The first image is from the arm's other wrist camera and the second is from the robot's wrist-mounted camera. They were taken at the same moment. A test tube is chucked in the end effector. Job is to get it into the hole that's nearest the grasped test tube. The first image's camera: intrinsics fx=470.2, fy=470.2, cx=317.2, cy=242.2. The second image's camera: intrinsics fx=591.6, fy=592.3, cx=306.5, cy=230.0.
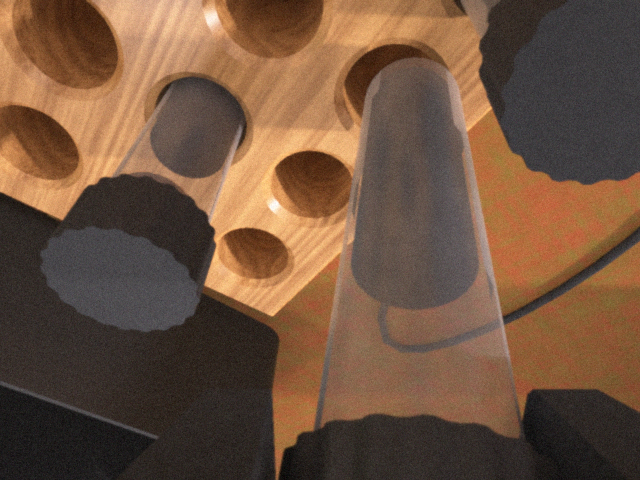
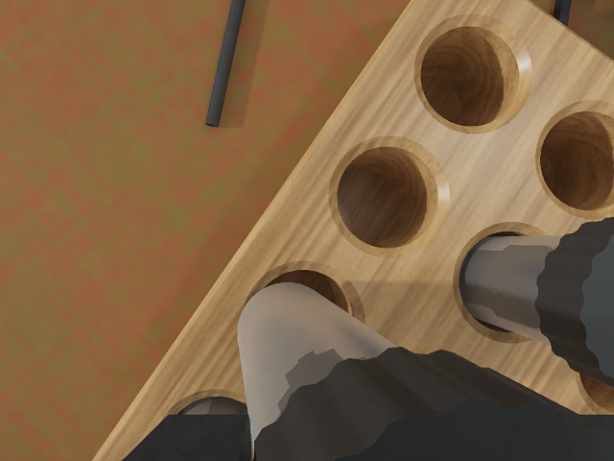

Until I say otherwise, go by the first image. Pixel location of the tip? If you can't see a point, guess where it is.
(411, 102)
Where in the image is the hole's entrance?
(392, 97)
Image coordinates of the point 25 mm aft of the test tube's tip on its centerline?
(412, 170)
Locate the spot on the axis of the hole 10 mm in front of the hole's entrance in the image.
(395, 121)
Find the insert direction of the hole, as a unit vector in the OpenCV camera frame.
[0.06, -0.68, 0.73]
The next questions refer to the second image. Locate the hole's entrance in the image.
(303, 322)
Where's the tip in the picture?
(286, 330)
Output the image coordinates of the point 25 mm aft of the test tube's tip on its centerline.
(304, 359)
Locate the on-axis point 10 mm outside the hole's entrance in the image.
(306, 330)
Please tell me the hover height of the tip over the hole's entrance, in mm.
4
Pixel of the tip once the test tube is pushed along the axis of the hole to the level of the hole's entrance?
(285, 327)
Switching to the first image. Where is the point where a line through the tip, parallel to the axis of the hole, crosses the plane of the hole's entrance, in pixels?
(410, 93)
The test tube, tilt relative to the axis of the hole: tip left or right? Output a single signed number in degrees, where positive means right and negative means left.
4
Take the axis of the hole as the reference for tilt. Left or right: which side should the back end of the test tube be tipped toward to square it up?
Right
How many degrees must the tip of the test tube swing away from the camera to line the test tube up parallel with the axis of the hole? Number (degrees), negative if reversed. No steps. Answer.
-3
